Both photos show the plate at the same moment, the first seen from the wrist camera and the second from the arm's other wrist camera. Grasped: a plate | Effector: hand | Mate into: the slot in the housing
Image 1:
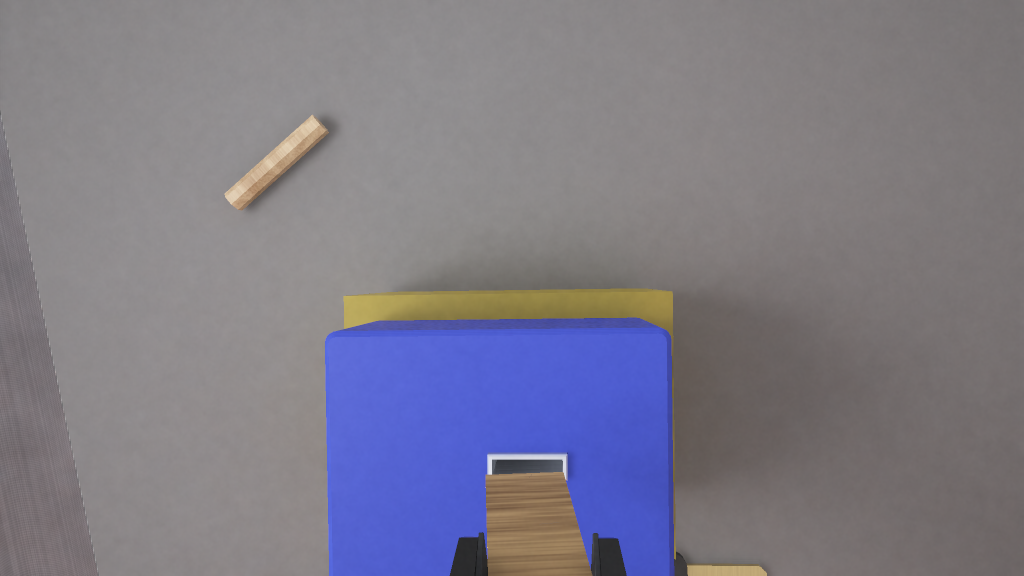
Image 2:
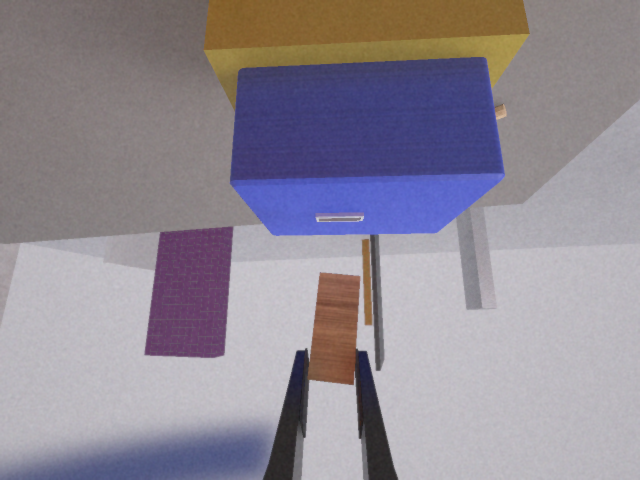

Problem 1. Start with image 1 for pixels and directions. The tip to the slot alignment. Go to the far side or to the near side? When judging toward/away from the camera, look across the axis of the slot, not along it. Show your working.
Image 1: tip at [524, 480], slot at [527, 467]
Image 2: tip at [339, 275], slot at [339, 219]
Let g be the gap along the axis, d the offset away from image 1's camera, and s the offset to the right in image 1
s ≈ -0.3 mm
In image 1 it looks 2.7 mm out along the axis: 0.27 g + 0.96 d = 2.7
In image 2 it looks 23.9 mm out along the axis: 0.95 g - 0.3 d - 0.04 s = 23.9
Solving: g = 23.9 mm, d = -3.9 mm
Answer: far side

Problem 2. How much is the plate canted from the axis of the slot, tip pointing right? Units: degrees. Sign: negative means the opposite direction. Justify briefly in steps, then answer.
Tip at [524, 480]
30 mm back along its center line: [535, 554]
If it were straight, that would be at [518, 529]
The difference has a component of 20.3 px right
At about 5.54 px/mm, that's 20.3 / 5.54 = 3.7 mm
Its tail end leans asin(3.7 / 30) = 7° that way, so its tip points left
Answer: -7

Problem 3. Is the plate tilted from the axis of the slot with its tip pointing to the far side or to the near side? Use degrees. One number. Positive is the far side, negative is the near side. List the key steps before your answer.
If it were straight, the plate would be seen about 17° from end-on
It's seen about 26° from end-on
Its tail end leans 26 - 17 = 9° to the far side, so its tip points to the near side
Answer: -9
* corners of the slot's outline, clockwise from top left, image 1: [491, 459], [562, 459], [562, 476], [492, 476]
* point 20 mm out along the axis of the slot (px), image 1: [524, 491]
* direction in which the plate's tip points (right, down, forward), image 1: [-0.05, -0.18, 0.98]
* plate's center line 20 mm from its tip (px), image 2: [335, 322]
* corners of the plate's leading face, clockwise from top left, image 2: [319, 271], [360, 275], [359, 277], [320, 274]
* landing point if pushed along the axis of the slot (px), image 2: [339, 222]
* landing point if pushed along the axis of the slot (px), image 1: [527, 452]

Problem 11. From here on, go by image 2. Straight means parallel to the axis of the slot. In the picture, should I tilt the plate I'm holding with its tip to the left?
Yes

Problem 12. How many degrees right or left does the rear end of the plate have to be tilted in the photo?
6° right.
